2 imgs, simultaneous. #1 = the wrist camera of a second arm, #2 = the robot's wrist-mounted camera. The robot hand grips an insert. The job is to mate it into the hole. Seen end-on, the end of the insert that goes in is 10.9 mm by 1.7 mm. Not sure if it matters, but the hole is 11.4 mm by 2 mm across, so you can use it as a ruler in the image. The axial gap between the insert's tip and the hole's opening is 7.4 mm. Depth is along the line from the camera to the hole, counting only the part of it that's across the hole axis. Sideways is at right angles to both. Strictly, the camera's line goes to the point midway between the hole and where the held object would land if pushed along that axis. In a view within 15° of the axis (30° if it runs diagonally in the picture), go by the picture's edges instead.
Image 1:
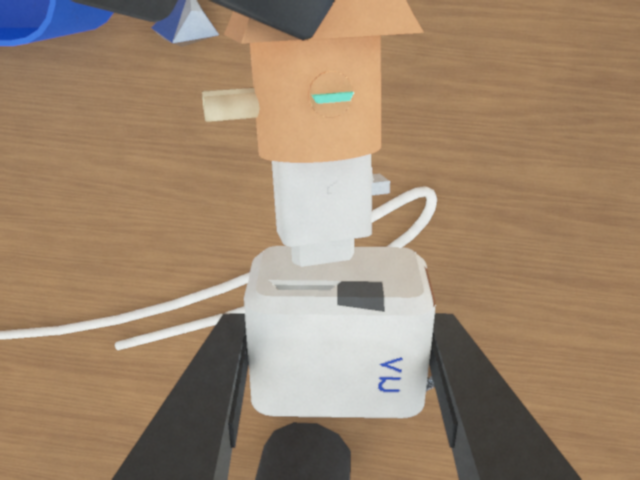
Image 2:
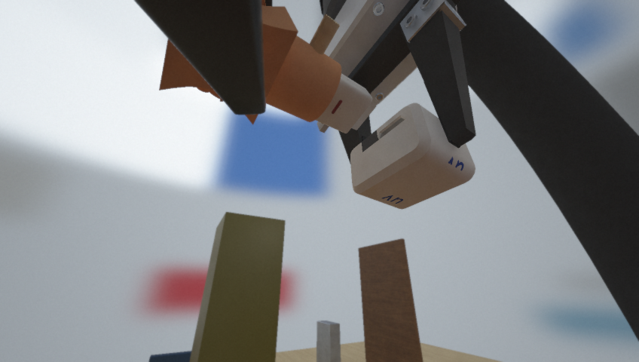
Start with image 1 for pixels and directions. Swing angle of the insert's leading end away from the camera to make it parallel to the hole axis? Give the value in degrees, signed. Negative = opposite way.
6

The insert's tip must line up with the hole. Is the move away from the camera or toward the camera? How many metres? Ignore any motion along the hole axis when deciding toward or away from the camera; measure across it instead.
away, 0.0040 m

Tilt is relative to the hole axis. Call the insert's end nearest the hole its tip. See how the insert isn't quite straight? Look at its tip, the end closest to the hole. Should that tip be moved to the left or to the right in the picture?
Left

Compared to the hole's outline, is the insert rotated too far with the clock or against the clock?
against
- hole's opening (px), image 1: (304, 285)
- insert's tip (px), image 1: (324, 261)
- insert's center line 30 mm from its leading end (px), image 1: (317, 79)
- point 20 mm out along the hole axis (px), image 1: (303, 183)
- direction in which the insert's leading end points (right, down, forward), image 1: [0.04, 0.92, 0.38]
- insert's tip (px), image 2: (365, 117)
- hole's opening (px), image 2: (390, 127)
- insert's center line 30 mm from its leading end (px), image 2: (290, 77)
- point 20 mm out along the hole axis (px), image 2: (344, 100)
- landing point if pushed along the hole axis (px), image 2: (380, 125)
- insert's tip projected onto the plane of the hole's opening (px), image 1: (324, 297)
